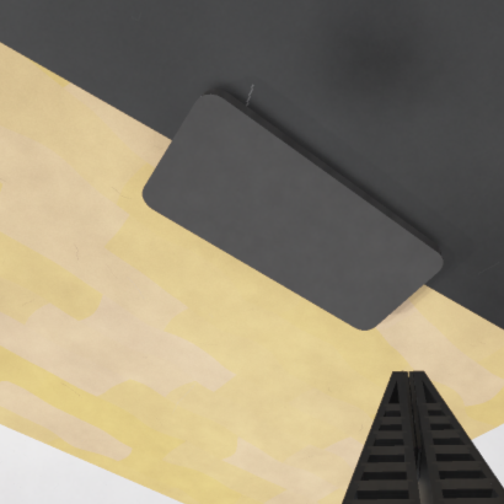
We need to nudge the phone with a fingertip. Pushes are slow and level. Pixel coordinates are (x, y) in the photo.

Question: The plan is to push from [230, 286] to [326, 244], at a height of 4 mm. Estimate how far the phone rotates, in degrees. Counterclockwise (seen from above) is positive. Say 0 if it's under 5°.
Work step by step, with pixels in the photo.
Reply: In the photo, it goes mostly right.
The center of mass is at [300, 227].
The push's line passes below the center of mass.
Pushing right, below the center of mass, turns it counterclockwise.
Answer: 26
